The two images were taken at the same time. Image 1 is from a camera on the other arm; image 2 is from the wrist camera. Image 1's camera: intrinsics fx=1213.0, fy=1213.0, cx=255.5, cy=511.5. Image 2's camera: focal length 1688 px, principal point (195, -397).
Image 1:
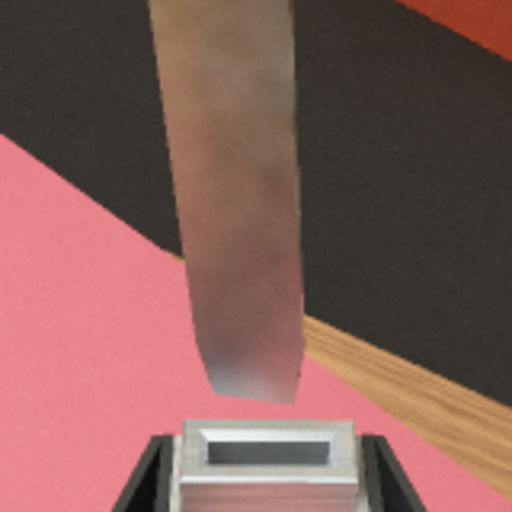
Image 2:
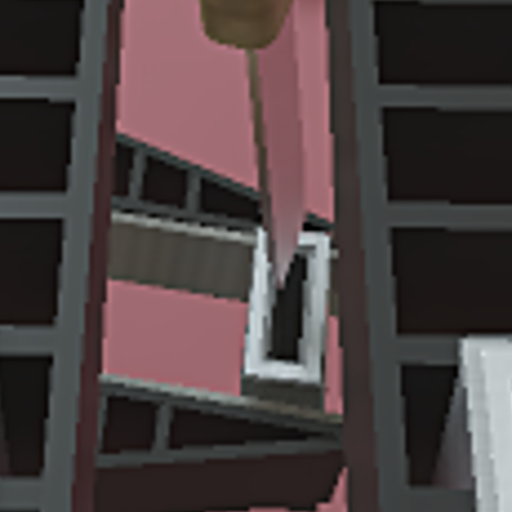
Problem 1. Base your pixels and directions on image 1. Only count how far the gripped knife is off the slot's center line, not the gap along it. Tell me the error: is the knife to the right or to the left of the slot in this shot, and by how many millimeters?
To the left, 1.6 millimeters
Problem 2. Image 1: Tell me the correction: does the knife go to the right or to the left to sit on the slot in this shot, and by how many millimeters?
To the right, 1.6 millimeters
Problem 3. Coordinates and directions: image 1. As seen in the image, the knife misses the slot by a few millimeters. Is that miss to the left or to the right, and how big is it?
To the left, 1.6 mm
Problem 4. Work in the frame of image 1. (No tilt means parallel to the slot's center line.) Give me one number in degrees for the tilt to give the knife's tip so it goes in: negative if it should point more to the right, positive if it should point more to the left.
+3.3°
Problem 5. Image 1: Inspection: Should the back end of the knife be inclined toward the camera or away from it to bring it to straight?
The back end should be inclined 3.6° away from the camera.
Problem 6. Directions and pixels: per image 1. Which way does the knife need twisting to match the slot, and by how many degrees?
Counterclockwise, 13.2°
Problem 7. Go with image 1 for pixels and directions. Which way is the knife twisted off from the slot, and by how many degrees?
Clockwise, 13.2°
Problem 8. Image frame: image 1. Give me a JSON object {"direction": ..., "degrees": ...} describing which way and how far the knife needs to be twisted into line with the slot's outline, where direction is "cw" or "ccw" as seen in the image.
{"direction": "ccw", "degrees": 13.2}
